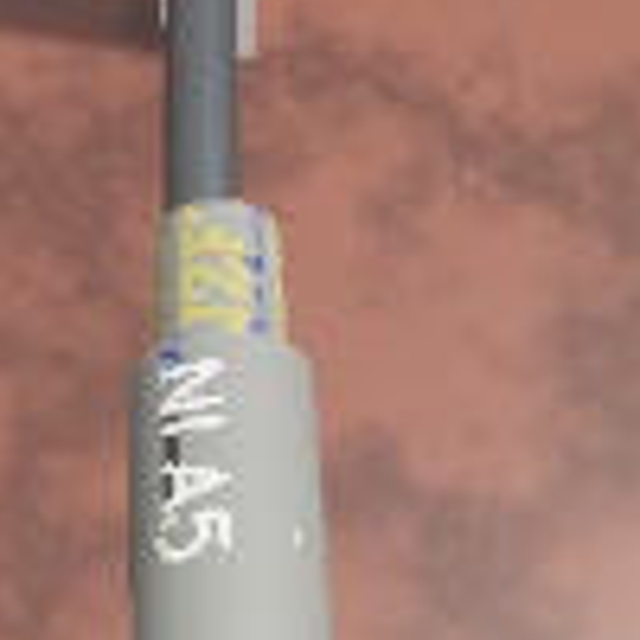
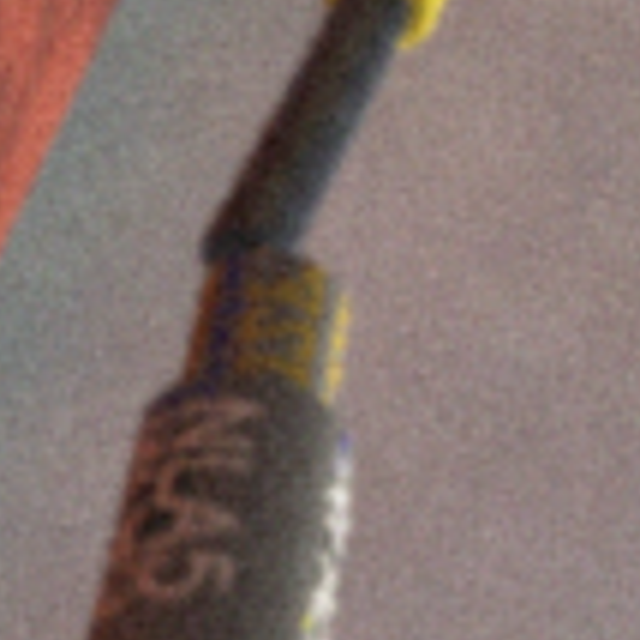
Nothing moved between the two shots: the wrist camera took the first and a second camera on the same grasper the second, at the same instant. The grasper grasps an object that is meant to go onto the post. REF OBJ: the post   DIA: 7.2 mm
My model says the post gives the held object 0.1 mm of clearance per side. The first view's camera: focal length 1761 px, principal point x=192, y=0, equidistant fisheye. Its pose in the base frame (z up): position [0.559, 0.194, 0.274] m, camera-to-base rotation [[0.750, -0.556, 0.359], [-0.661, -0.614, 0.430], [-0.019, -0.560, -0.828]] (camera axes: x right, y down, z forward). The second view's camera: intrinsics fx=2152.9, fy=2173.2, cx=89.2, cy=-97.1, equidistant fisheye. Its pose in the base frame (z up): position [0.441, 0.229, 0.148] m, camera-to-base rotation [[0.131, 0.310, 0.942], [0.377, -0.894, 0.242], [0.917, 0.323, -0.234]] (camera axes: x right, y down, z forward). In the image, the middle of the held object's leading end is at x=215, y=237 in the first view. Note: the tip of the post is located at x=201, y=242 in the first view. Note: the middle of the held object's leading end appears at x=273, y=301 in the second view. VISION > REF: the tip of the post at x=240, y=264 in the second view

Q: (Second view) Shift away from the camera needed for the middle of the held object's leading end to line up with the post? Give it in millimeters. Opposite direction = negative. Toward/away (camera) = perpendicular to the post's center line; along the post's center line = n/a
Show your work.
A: The second view: leading end at x=273, y=301, post at x=240, y=264
The first view: leading end at x=215, y=237, post at x=201, y=242
Let g be the gap along the axis, d the offset away from the second view's camera, and s the offset to the right in the second view
s ≈ 3.6 mm
In the second view it looks 1.3 mm out along the axis: 0.67 g + 0.74 d - 0.01 s = 1.3
In the first view it looks 1.3 mm across the axis (right is positive): 0.99 d + 0.14 s = 1.3
Solving: g = 1.1 mm, d = 0.8 mm
=> -0.8
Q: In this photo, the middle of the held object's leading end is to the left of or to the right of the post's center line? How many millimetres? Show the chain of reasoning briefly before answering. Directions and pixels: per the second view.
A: Leading end at x=273, y=301, post at x=240, y=264
Gap along the axis ≈ 1.2 mm
Pushed straight on, it lands at x=278, y=292
Its miss has a component of 46.4 px to the right
Scale that way ≈ 13.03 px/mm
Offset = 46.4 / 13.03 = 3.6 mm
=> Right, 3.6 mm
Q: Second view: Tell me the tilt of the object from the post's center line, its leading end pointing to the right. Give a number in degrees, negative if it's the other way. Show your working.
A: Leading end at x=273, y=301
20 mm back along its center line: x=235, y=497
If it were straight, that would be at x=185, y=476
The difference has a component of 54.3 px to the right
At about 14.35 px/mm, that's 54.3 / 14.35 = 3.8 mm
Its tail end leans asin(3.8 / 20) = 11° that way, so its leading end points to the left
=> -11
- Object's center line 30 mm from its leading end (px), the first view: x=227, y=536
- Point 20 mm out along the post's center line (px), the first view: x=202, y=449
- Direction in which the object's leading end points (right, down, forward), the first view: [-0.02, -0.71, 0.71]
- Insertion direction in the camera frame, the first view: [0.00, -0.83, 0.56]
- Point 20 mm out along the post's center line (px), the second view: x=149, y=435
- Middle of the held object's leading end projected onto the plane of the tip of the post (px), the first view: x=215, y=225
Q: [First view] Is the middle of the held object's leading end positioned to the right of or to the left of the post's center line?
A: Right
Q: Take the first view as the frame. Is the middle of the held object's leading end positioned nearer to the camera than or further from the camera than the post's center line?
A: Nearer
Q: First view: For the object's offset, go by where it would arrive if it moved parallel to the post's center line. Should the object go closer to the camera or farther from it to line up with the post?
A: Farther
